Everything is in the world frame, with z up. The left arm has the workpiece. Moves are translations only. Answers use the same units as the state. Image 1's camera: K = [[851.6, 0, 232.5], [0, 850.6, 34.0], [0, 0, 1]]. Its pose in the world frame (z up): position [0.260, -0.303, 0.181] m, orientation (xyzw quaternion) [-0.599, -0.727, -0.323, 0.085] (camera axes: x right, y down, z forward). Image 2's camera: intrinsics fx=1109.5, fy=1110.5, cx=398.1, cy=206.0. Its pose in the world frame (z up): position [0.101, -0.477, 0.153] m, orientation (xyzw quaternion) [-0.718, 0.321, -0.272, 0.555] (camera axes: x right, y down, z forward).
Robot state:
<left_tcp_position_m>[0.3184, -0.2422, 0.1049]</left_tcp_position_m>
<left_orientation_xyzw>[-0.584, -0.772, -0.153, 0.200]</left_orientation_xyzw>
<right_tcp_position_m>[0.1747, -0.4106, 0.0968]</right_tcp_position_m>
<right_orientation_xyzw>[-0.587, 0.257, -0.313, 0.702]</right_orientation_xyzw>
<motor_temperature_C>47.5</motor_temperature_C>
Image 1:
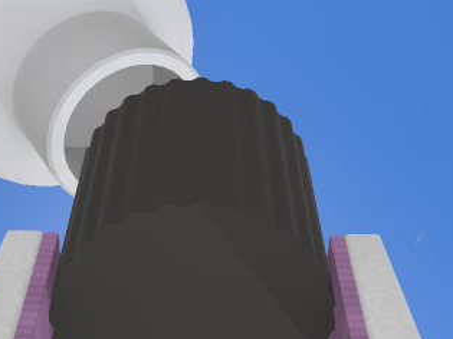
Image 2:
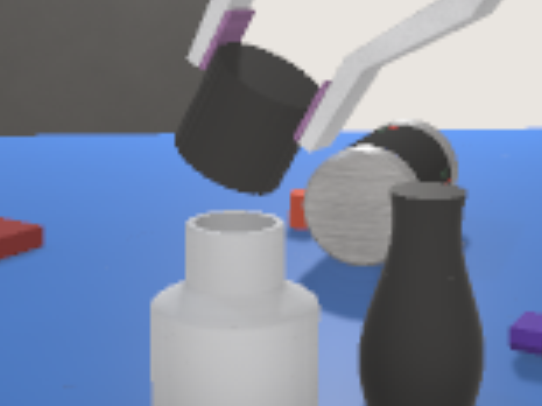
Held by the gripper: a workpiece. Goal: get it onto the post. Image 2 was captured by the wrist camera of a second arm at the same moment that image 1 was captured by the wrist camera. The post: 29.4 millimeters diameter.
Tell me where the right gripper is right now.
[0.1747, -0.4106, 0.0968]
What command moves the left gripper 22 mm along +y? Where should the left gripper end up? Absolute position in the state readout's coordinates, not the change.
[0.3184, -0.2202, 0.1049]
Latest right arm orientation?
[-0.587, 0.257, -0.313, 0.702]
